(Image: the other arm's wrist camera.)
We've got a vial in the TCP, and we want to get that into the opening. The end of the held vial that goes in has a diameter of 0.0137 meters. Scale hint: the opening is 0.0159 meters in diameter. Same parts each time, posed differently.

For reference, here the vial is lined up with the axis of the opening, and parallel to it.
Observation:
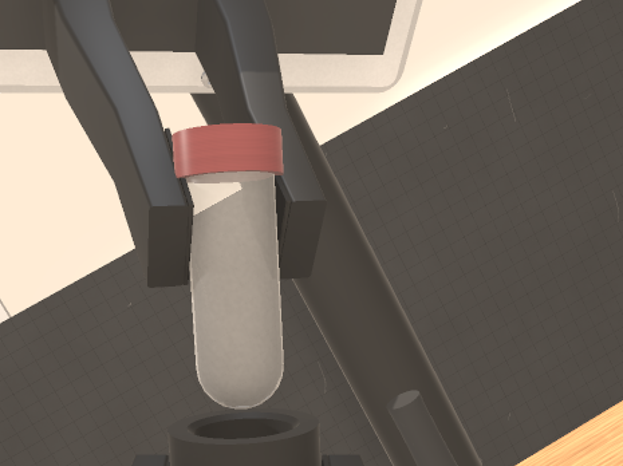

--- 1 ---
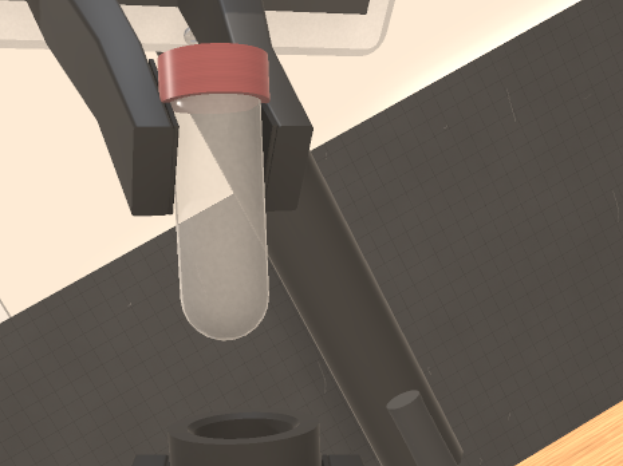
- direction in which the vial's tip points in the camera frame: [0.05, 0.99, 0.12]
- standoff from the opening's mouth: 14 mm

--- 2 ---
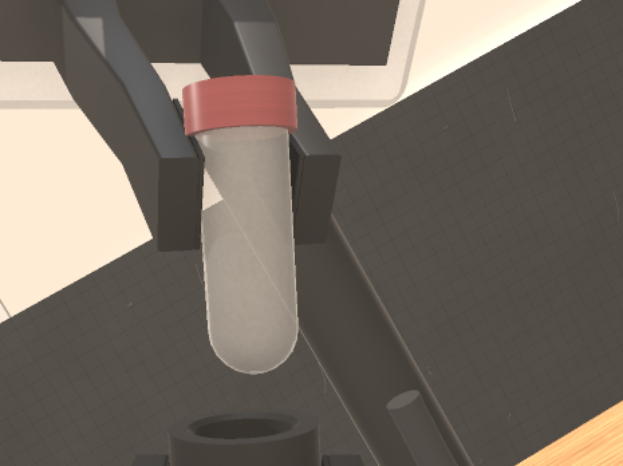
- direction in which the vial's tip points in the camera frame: [0.06, 0.99, 0.14]
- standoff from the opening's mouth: 9 mm

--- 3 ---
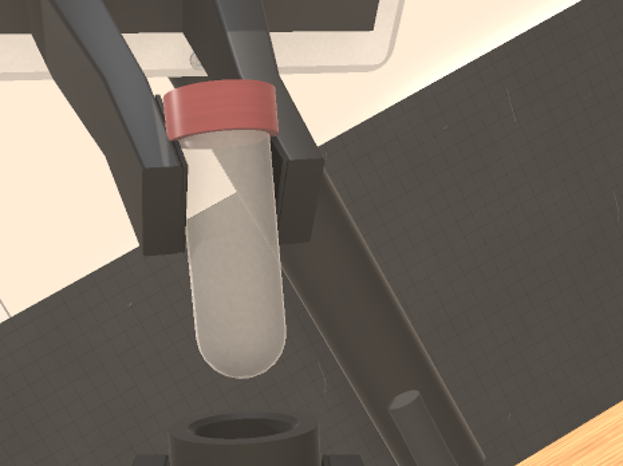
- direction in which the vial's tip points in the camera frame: [0.09, 0.99, 0.11]
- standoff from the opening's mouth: 8 mm

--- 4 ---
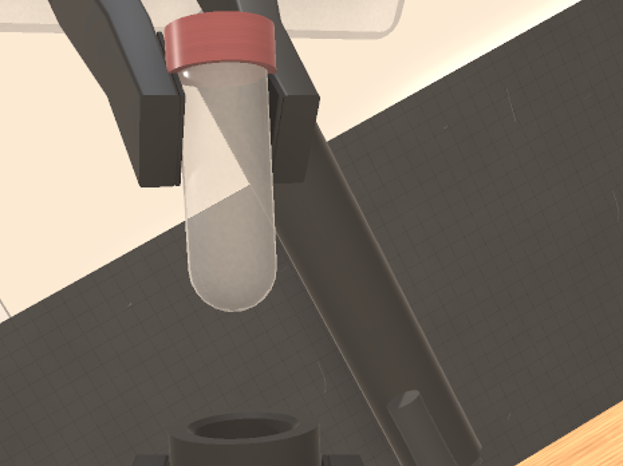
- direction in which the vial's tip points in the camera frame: [0.05, 0.99, 0.12]
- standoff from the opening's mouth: 18 mm

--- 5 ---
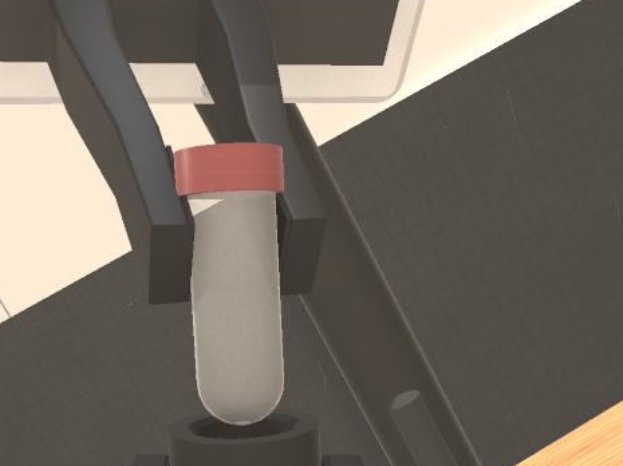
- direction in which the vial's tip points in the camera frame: [0.05, 0.99, 0.12]
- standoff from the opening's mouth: 0 mm

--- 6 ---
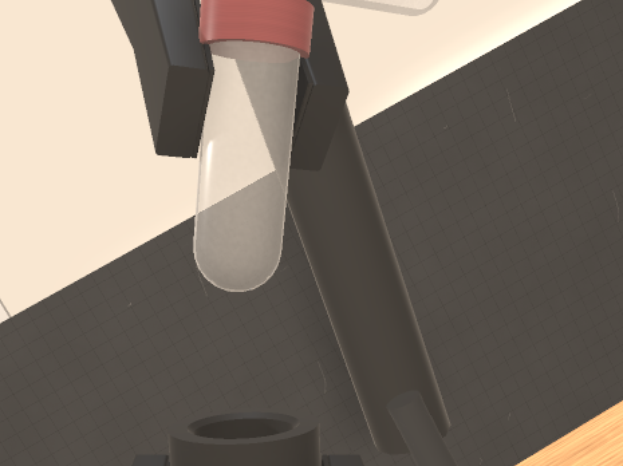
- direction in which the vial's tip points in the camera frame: [-0.09, 0.98, 0.20]
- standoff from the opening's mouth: 21 mm

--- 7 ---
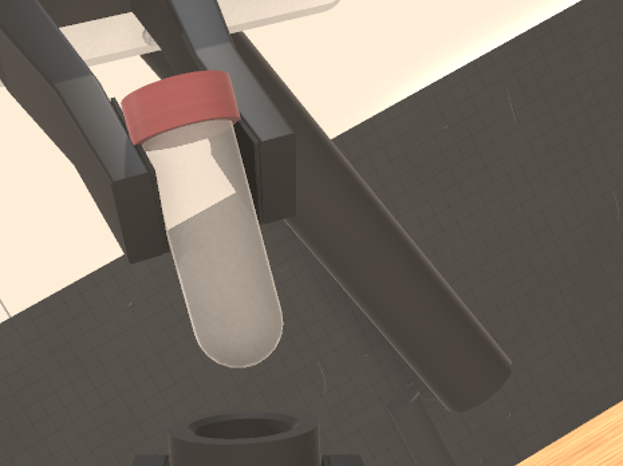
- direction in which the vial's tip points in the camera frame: [0.26, 0.96, 0.11]
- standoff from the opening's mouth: 10 mm
